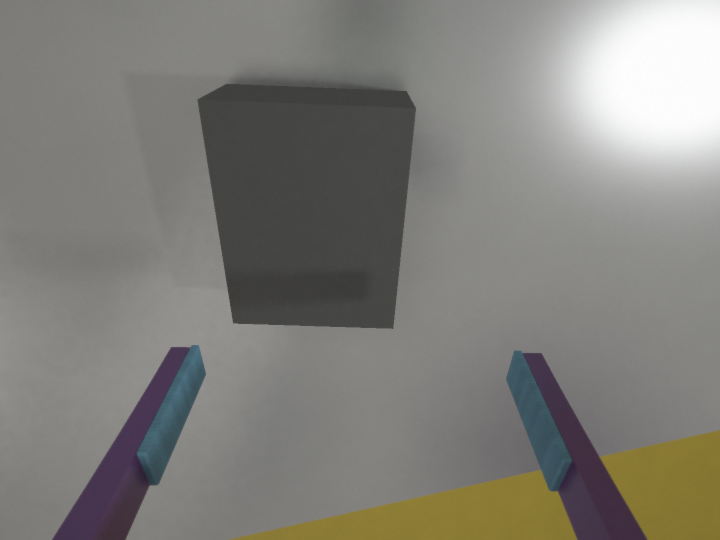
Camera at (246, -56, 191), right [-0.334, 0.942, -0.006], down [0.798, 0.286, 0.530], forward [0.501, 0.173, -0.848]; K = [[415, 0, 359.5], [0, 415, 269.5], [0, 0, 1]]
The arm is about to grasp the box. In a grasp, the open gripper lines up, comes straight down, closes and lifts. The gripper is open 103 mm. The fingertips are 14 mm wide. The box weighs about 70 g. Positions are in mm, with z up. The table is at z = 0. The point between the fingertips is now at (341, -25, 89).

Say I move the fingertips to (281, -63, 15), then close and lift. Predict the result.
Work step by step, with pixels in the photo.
Open fingertips: (188, 99) and (447, 104)
Their height above the table: 15 mm
Way in: clear.
The fingers overlap it by 21 mm from their tips.
Width at the pads: 76 mm
Once gripped, the pads press on it head-on.
Weight: about 70 g
Center of mass: (315, 213), 48 mm horizontally from the middle of where it's gripped
The pads can hold that.
Answer: It's held firmly, and lifts cleanly.

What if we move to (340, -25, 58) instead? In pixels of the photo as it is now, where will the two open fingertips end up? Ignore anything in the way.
(228, 302) and (487, 306)

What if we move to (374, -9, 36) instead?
(260, 337) and (471, 340)

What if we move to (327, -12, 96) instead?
(242, 353) and (575, 358)

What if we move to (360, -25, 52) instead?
(224, 328) and (461, 332)
